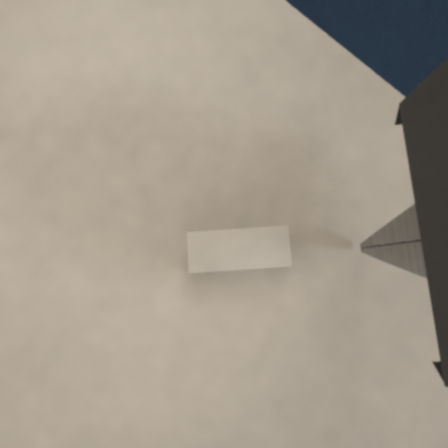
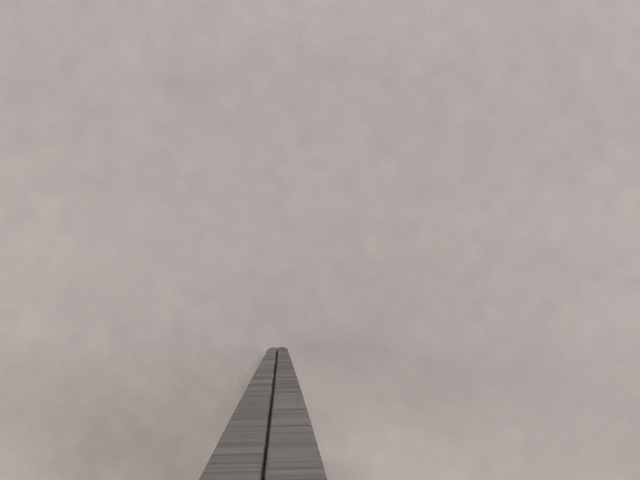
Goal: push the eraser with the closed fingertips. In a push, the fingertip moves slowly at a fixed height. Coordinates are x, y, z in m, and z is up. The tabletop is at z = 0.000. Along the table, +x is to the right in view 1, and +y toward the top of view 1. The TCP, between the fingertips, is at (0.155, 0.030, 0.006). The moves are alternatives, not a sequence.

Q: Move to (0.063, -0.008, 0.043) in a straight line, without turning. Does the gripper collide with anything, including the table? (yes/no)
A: no

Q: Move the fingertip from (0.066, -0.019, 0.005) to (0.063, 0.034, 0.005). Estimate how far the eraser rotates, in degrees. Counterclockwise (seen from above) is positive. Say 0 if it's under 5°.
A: -33

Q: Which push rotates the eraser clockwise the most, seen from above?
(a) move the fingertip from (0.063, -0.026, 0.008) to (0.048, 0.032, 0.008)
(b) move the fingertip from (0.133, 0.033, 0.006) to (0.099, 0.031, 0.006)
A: (a)

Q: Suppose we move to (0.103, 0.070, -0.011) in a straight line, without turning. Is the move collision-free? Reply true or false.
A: false

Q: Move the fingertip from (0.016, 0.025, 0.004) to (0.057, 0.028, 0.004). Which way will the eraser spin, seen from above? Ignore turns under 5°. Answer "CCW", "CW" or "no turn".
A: no turn

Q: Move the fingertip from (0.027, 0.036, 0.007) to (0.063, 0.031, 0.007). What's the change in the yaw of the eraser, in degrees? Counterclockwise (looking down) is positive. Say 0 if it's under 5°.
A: 0

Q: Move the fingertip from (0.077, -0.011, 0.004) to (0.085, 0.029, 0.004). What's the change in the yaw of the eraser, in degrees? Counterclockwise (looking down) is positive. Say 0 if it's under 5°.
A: 21

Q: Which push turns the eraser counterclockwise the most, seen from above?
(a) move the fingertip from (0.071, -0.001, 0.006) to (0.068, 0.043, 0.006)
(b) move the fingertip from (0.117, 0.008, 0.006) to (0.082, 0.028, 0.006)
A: (b)

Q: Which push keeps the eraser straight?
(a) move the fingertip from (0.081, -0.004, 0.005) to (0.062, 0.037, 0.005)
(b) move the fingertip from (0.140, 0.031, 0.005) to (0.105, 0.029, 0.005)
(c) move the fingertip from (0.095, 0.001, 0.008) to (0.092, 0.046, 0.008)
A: (b)

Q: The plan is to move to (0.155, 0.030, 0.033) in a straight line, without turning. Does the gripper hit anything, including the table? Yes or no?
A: No

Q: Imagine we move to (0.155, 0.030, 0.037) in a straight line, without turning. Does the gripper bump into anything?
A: No

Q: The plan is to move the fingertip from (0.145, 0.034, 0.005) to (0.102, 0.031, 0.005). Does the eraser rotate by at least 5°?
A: No.
